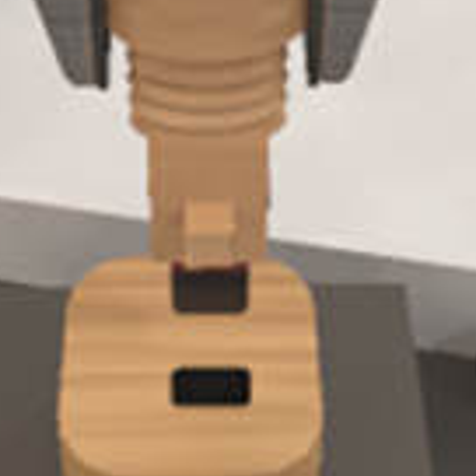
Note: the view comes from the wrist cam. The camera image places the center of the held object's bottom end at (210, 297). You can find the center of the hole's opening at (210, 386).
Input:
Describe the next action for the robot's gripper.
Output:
It's lined up and straight, so push it straight in.
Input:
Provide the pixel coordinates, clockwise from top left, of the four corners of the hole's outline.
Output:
(170, 366), (251, 365), (252, 407), (169, 408)
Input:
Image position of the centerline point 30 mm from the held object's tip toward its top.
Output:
(207, 69)
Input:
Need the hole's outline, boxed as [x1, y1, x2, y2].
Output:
[169, 365, 252, 408]
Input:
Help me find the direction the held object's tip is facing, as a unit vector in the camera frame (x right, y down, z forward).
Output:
[0.02, 0.78, 0.63]
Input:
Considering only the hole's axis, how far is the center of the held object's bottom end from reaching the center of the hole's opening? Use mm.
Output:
14 mm
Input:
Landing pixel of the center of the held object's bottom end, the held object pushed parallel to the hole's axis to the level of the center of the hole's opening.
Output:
(210, 386)
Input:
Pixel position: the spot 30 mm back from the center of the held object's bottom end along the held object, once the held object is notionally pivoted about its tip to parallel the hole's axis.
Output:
(207, 69)
